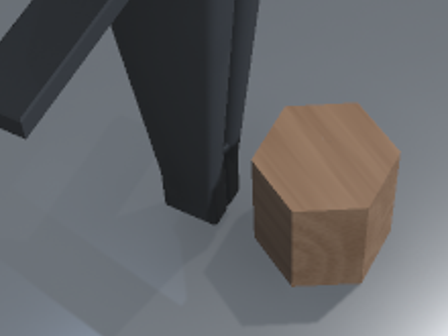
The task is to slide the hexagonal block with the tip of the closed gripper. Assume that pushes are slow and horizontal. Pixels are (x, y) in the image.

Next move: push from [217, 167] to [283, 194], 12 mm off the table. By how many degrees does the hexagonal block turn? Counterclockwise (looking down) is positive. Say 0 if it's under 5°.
0

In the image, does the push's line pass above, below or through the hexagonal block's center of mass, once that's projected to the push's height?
Through it

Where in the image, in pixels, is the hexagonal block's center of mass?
[323, 196]

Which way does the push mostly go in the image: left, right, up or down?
right
